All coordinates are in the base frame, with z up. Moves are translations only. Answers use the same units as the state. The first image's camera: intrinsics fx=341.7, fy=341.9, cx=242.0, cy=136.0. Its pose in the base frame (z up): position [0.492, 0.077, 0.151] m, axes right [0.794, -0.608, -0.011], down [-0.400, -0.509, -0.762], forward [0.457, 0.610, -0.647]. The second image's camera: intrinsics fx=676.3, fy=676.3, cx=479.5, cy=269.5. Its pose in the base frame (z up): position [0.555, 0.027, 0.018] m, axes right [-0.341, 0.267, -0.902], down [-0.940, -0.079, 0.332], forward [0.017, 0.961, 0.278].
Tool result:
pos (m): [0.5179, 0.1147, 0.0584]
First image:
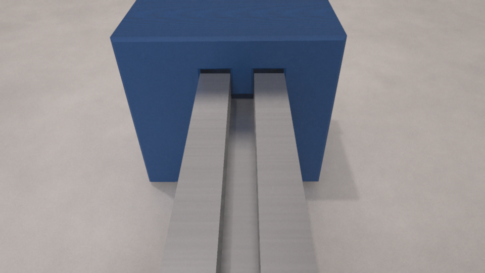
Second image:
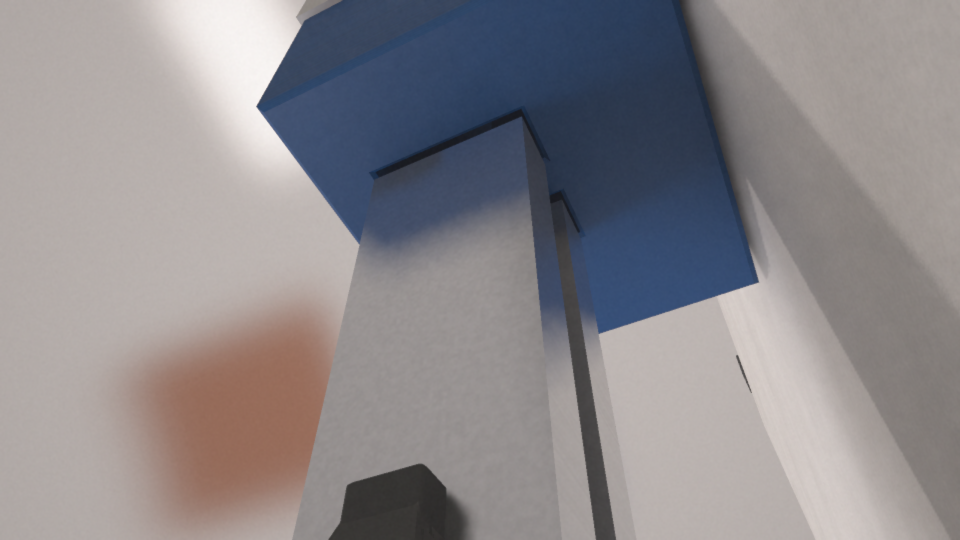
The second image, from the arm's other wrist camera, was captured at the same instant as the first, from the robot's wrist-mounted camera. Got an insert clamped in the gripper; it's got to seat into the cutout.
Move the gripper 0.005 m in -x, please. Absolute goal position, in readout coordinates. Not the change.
[0.5129, 0.1147, 0.0584]

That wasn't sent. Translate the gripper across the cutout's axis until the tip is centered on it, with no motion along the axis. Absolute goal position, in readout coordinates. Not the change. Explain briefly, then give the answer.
Now at [0.5179, 0.1147, 0.0584]
Move by [-0.0001, 0.0000, 0.0001]
x: 0.5179 - 0.0001 = 0.5178
y: 0.1147 + 0.0000 = 0.1147
z: 0.0584 + 0.0001 = 0.0585
So: [0.5178, 0.1147, 0.0585]
